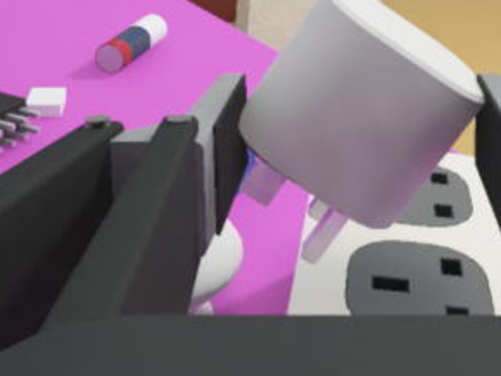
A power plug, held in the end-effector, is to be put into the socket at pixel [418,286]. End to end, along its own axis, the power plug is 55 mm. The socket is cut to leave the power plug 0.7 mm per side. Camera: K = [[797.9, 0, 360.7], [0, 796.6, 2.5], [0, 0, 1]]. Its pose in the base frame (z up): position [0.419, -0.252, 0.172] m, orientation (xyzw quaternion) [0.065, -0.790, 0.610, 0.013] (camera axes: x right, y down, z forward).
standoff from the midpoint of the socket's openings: 22.7 mm
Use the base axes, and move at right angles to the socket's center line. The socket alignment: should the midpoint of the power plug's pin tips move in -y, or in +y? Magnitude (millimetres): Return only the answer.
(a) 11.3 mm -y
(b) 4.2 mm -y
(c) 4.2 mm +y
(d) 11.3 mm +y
a
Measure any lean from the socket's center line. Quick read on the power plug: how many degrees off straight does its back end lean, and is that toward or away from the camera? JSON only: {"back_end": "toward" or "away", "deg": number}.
{"back_end": "away", "deg": 5.6}
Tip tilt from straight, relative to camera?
5.6° toward the camera.
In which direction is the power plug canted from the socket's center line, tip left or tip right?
left
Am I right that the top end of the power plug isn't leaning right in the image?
No
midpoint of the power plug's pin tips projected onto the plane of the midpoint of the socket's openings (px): x=272, y=293
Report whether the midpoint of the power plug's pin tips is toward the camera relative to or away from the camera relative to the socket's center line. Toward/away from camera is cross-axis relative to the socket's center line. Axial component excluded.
toward
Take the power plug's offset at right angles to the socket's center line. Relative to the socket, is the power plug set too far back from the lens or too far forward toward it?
Too far forward toward the lens, 9.9 mm.
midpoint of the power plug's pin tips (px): x=278, y=213
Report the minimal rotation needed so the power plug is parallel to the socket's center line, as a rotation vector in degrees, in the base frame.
[-6, 29, 0]
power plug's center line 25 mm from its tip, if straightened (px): x=286, y=119
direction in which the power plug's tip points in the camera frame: [-0.57, 0.81, 0.15]
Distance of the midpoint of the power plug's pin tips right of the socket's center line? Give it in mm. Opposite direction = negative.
-37.5
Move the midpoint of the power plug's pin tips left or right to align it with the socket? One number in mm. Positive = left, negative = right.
-37.5
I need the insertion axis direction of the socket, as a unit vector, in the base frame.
[0.00, 0.00, -1.00]
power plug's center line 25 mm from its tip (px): x=336, y=133
